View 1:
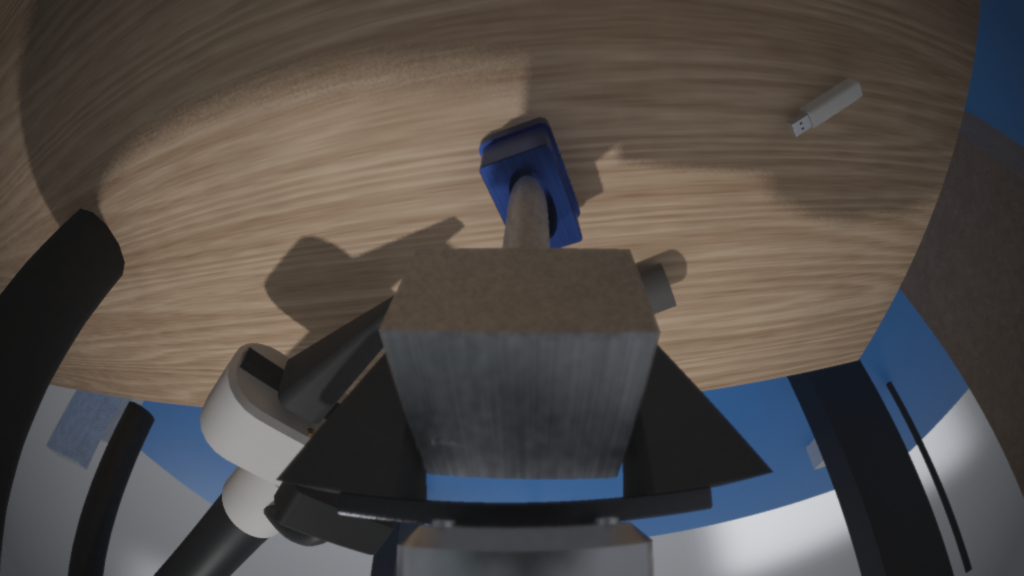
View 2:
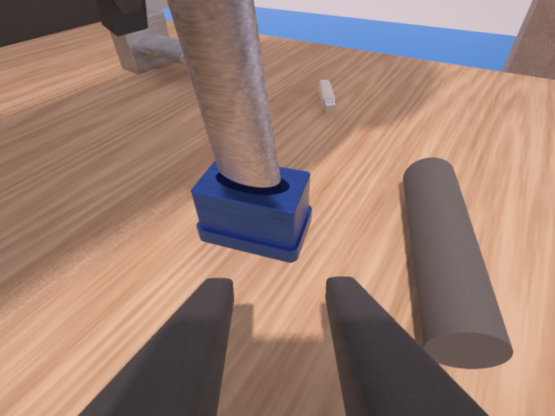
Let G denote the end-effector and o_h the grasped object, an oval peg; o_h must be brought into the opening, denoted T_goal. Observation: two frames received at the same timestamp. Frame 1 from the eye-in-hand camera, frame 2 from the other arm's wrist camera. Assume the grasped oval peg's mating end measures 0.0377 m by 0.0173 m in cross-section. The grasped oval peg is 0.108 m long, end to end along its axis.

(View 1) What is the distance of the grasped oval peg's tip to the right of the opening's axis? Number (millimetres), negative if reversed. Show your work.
Leading end at [527, 215], opening at [533, 206]
Gap along the axis ≈ 6.9 mm
Pushed straight in, it lands at [527, 207]
Its miss has a component of 6.6 px left
Scale that way ≈ 2.24 px/mm
Offset = 6.6 / 2.24 = 2.9 mm
Answer: -2.9
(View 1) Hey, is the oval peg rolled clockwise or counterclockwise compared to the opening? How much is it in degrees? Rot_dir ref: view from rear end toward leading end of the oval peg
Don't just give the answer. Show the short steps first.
Across its leading end, its midline runs from [510, 215] to [545, 215]
Matched to the opening, that would run from [511, 221] to [544, 210]
So it's rolled about 20° clockwise
Answer: clockwise, 20°
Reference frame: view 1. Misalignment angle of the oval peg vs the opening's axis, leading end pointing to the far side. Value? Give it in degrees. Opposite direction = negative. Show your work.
Leading end at [527, 215]
50 mm back along its center line: [525, 279]
If it were straight, that would be at [531, 291]
The difference has a component of 11.7 px to the near side
At about 2.3 px/mm, that's 11.7 / 2.3 = 5.1 mm
Its rear end leans asin(5.1 / 50) = 6° that way, so its leading end points to the far side
Answer: 6
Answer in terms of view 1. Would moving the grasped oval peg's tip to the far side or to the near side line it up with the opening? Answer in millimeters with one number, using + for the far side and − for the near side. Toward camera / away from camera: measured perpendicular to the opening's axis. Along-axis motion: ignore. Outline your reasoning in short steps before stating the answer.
View 1: leading end at [527, 215], opening at [533, 206]
View 2: leading end at [247, 173], opening at [251, 181]
Let g be the gap along the axis, d the offset away from view 1's camera, and s the offset to the right in view 1
s ≈ -3.0 mm
In view 1 it looks 3.9 mm out along the axis: 0.49 g + 0.87 d + 0.01 s = 3.9
In view 2 it looks 3.9 mm out along the axis: 0.79 g - 0.41 d + 0.45 s = 3.9
Solving: g = 7.0 mm, d = 0.6 mm
Answer: -0.6
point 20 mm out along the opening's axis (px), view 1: [535, 230]
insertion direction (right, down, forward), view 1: [0.01, -0.65, 0.76]
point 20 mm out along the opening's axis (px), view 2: [248, 146]
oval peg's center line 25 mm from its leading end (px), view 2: [236, 124]
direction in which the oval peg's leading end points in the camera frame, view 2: [0.13, 0.75, 0.65]
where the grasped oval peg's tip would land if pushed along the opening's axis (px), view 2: [248, 184]
